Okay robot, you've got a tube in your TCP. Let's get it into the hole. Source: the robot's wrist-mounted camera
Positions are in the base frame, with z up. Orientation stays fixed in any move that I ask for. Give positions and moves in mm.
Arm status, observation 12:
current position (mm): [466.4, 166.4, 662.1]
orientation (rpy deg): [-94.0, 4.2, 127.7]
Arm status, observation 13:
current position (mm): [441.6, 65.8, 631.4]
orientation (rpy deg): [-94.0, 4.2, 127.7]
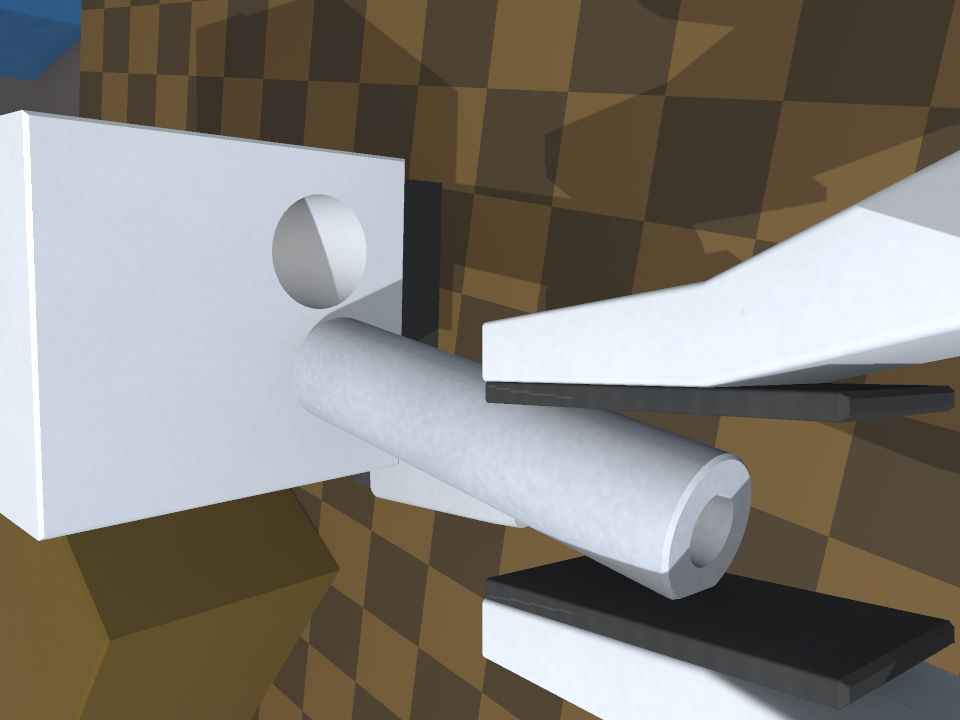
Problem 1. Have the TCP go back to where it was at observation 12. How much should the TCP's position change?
[24.8, 100.6, 30.7]

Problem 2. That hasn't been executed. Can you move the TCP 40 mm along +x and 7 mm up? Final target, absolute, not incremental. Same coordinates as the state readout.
[481.6, 65.8, 638.4]
